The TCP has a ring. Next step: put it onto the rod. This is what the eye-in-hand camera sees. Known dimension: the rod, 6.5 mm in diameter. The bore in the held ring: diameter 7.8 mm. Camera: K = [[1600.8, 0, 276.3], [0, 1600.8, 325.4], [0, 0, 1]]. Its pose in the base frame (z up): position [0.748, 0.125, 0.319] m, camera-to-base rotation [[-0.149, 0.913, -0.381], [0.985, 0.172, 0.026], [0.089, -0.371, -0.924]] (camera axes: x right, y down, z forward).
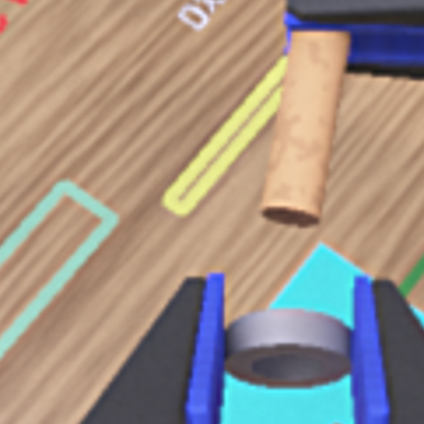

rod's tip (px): [290, 217]
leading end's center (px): [288, 332]
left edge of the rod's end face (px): [260, 212]
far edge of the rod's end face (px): [288, 225]
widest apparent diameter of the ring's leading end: 128 px
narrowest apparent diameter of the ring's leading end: 48 px
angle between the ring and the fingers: 47.4°
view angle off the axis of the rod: 72.9°
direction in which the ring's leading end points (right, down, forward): [0.01, -0.93, 0.38]
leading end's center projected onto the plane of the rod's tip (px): [305, 231]

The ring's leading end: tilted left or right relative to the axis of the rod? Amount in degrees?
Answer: left, 8.2°

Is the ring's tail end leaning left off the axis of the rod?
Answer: no

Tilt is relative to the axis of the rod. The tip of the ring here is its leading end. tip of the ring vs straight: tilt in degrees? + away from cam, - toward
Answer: +9.1°

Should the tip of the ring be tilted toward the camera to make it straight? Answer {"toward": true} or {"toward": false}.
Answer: {"toward": true}

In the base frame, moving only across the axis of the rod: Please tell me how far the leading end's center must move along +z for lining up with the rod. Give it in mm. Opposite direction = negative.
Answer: 4.3

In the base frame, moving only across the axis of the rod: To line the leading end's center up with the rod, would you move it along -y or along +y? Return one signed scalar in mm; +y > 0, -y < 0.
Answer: -2.0

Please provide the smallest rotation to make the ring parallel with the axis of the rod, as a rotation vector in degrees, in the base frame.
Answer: [-1, 9, -8]

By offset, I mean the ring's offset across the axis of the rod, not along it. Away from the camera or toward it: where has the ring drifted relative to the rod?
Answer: Away from it

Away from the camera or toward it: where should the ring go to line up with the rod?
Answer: Toward it

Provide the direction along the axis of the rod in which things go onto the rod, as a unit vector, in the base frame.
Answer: [-0.99, 0.00, 0.16]

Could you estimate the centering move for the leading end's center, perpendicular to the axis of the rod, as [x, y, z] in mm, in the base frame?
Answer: [0.7, -2.0, 4.3]
